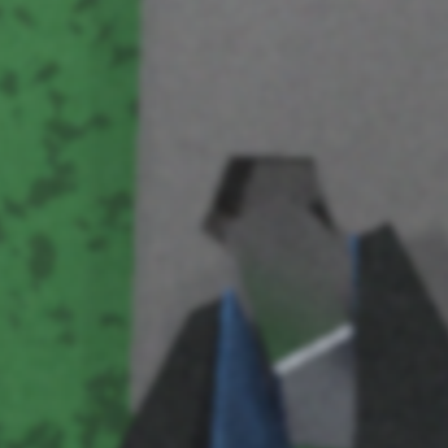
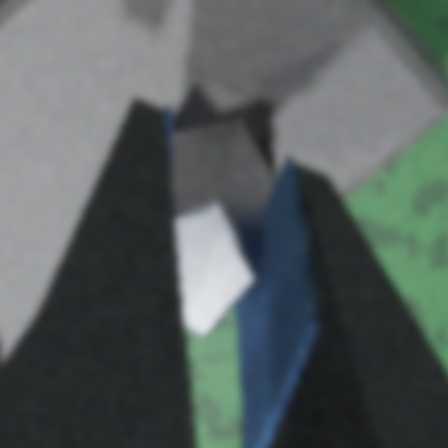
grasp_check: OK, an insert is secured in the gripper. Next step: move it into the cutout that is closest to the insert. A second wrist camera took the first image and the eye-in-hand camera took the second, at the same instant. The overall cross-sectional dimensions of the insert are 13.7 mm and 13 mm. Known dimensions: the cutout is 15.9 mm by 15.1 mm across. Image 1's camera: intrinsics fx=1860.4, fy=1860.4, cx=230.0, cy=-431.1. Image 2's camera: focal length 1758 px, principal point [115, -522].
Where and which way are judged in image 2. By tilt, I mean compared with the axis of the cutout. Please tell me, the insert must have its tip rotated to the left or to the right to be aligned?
To the left.

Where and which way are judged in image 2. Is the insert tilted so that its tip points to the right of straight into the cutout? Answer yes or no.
yes

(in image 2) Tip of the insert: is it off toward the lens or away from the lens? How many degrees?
Away from the lens, 7°

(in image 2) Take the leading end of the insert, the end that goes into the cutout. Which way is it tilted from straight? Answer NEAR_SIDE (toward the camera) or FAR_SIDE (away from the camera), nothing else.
FAR_SIDE

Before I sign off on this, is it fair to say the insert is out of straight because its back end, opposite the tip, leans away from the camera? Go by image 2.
No

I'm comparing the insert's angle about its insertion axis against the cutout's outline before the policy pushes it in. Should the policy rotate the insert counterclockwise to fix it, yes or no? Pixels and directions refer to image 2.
No.

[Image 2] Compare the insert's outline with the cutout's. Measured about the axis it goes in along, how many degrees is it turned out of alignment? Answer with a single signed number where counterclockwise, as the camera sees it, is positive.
+27 degrees

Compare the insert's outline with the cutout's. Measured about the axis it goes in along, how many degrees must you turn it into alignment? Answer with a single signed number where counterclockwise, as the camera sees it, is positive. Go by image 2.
-27 degrees
